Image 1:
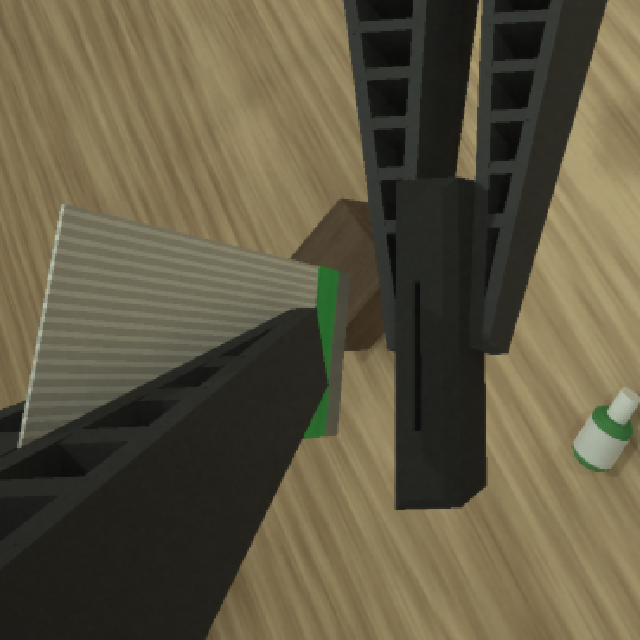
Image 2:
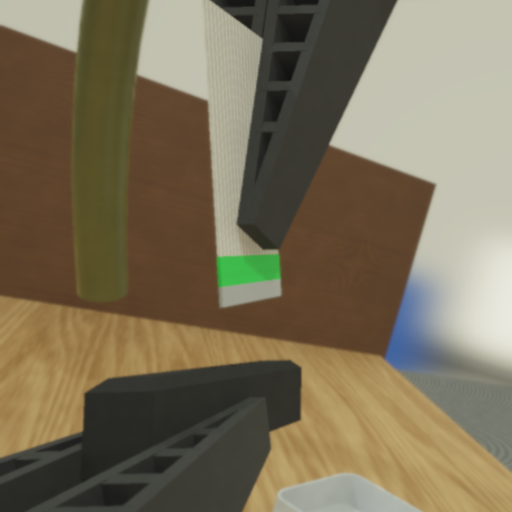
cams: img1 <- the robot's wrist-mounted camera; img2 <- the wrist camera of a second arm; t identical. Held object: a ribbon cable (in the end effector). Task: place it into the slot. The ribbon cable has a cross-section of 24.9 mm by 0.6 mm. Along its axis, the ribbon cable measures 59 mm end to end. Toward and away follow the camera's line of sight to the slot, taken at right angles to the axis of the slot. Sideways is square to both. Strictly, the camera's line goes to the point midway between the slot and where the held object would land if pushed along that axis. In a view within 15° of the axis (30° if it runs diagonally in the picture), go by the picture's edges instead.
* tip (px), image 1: (342, 352)
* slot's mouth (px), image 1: (417, 356)
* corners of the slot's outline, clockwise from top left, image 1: (414, 283), (419, 283), (420, 430), (414, 430)
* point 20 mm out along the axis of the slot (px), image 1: (364, 372)
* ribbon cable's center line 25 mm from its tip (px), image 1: (251, 346)
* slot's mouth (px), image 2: (229, 366)
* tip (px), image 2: (253, 300)
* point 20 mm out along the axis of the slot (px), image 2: (231, 275)
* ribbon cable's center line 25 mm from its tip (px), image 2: (247, 185)
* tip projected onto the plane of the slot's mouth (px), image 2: (252, 366)
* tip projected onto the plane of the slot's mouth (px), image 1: (381, 342)
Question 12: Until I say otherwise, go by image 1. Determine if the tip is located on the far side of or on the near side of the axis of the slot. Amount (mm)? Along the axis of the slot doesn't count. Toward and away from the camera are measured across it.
6 mm to the far side
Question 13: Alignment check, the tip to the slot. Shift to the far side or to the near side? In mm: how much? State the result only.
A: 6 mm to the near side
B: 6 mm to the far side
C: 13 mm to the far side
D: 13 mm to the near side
A
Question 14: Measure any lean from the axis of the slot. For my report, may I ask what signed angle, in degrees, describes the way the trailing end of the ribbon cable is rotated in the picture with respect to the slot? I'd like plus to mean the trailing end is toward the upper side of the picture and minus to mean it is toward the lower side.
+8°
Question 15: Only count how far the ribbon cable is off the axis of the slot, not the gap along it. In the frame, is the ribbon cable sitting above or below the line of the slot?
Above
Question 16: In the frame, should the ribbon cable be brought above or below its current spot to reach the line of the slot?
Below
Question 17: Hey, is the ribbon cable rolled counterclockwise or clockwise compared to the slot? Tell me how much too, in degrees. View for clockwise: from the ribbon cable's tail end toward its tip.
0 degrees
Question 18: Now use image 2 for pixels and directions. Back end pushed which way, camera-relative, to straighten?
Away from the camera.
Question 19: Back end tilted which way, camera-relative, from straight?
Toward the camera.
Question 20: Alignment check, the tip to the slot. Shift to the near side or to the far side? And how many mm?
5 mm to the far side
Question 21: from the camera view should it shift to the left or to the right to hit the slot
to the left
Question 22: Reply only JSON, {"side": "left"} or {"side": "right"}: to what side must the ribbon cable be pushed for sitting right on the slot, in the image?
{"side": "left"}
